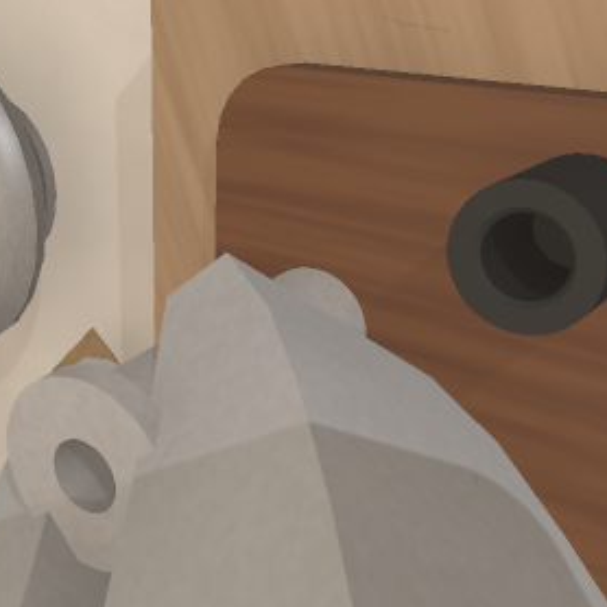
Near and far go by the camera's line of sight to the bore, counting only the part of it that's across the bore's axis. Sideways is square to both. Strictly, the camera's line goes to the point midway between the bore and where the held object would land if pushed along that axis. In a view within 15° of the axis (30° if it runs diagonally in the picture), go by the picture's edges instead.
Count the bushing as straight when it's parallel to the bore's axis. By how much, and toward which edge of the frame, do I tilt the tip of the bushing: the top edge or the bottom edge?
4° toward the bottom edge
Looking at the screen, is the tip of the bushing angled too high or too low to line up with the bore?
Too high
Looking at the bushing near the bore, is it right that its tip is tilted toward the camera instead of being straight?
No
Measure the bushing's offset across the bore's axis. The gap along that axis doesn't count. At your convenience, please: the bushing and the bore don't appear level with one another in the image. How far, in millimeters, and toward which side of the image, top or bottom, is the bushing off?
Toward the top, 4.0 mm
